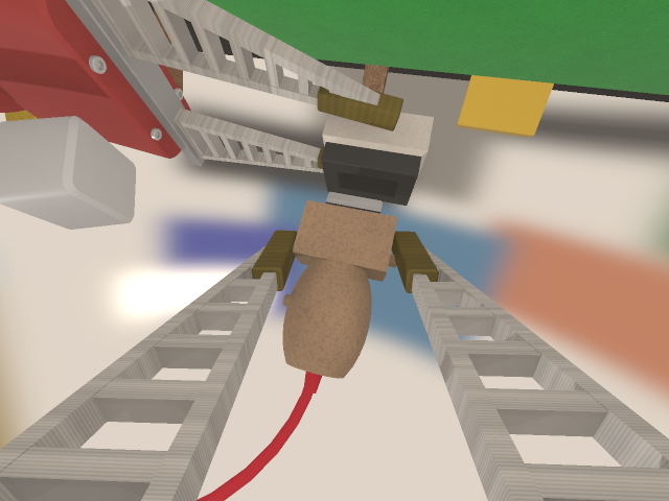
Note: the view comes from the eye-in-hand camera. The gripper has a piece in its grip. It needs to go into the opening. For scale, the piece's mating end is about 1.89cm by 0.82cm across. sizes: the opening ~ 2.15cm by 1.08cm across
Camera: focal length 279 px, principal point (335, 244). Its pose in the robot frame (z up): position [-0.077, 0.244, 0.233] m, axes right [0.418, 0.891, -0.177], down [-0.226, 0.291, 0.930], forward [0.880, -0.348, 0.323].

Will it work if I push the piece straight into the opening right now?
Not yet. Move the piece 3 mm right. Then push it straight in.
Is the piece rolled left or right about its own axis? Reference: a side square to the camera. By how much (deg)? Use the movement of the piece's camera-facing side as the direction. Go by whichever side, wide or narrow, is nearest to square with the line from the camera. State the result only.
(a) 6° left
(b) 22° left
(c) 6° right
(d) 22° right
a
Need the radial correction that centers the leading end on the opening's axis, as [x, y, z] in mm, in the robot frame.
[1.1, 2.3, 0.3]
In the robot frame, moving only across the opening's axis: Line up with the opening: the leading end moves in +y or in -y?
+y
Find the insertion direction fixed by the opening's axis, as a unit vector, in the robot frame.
[0.56, -0.16, -0.81]
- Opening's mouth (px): (366, 185)
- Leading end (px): (355, 201)
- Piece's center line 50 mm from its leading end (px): (320, 346)
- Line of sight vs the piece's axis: 64°
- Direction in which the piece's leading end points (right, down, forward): [0.23, -0.93, 0.29]
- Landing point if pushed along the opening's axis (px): (360, 182)
